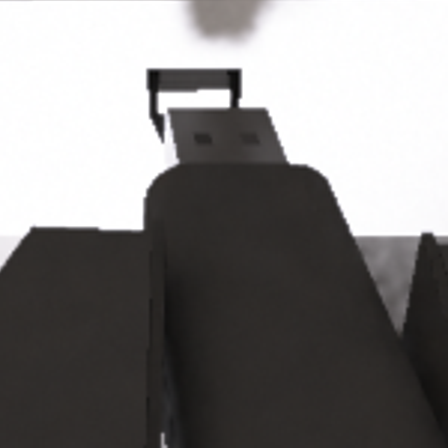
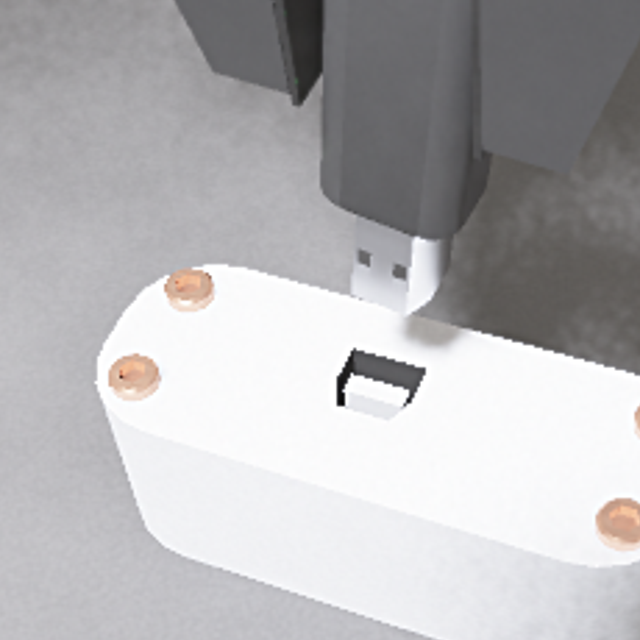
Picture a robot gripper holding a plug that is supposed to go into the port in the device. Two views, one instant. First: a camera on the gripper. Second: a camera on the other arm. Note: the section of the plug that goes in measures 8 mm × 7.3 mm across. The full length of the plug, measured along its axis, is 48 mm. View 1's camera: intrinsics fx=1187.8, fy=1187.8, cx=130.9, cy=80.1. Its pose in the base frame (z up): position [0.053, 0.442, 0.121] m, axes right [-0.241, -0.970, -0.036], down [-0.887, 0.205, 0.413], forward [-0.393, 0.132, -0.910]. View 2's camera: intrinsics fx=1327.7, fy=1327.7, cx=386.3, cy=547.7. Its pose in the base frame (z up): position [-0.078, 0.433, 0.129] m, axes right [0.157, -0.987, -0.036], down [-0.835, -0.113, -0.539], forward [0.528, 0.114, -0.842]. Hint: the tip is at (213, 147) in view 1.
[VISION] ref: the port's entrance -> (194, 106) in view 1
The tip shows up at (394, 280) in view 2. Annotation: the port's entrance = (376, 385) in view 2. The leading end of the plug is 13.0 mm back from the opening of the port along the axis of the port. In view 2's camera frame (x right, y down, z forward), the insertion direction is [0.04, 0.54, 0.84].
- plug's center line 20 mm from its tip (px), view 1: (253, 290)
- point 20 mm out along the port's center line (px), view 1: (197, 221)
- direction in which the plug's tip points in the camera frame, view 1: [-0.06, -0.41, 0.91]
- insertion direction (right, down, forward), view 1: [0.04, -0.41, 0.91]
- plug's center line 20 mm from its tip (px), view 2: (410, 114)
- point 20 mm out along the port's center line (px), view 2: (367, 242)
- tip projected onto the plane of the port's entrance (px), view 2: (398, 370)
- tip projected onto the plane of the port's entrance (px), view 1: (209, 80)
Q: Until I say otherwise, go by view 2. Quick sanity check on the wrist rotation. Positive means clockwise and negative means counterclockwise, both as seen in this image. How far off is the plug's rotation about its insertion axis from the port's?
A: 3°
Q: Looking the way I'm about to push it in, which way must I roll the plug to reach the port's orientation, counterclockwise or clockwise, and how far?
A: Counterclockwise, 3°.
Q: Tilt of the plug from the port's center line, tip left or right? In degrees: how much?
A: 5 deg left
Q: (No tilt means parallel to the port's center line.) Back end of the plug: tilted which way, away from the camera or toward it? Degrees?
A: Toward the camera, 2°
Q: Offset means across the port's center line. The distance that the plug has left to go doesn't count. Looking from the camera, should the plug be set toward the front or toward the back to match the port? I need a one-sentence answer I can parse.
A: It should be set toward the front.
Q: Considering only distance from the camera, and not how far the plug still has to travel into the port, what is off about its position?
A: It is too far from the camera
